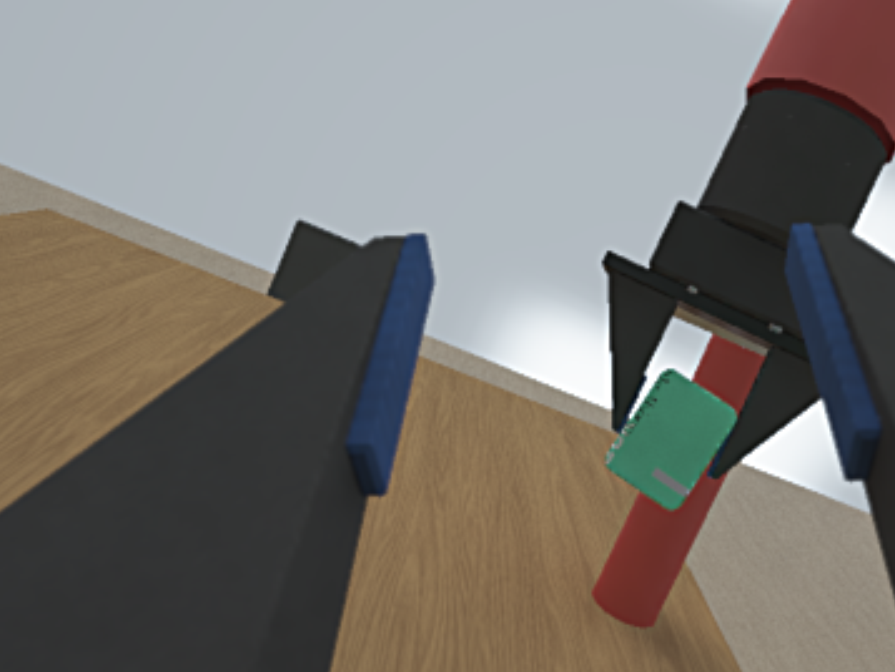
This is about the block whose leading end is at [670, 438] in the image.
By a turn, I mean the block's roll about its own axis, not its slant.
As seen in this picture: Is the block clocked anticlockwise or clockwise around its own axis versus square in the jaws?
clockwise
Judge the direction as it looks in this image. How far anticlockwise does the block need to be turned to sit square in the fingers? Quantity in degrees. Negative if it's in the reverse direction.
8
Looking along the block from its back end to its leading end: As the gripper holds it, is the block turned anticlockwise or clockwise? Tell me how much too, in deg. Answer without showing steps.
8° anticlockwise
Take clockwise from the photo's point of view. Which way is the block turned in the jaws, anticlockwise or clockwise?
clockwise
